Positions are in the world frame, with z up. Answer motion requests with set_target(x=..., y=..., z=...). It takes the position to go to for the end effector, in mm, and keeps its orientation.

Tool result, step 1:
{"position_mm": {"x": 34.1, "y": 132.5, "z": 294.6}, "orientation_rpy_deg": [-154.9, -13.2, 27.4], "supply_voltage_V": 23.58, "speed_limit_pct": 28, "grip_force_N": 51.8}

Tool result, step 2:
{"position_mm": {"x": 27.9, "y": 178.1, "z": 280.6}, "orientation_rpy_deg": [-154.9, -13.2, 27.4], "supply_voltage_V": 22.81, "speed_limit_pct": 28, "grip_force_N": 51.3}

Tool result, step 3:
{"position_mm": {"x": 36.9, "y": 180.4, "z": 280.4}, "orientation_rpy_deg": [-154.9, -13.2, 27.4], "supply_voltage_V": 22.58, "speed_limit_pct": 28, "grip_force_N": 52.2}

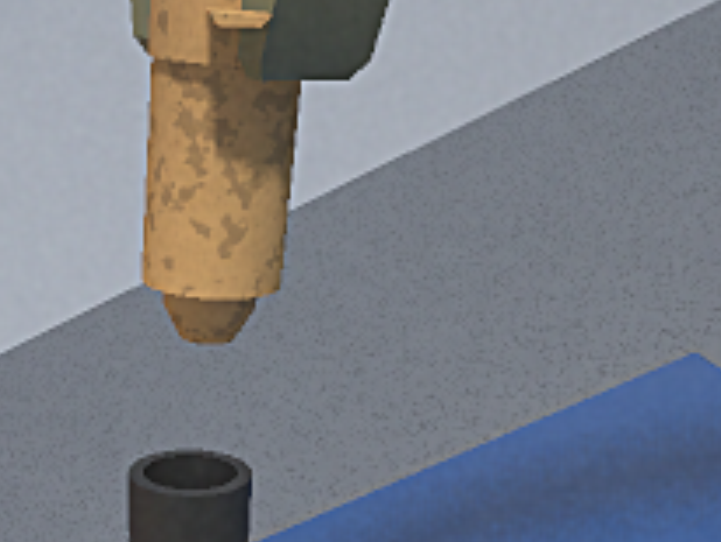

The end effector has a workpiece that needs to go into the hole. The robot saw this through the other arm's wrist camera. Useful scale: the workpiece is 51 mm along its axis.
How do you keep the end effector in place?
set_target(x=36.9, y=180.4, z=280.4)
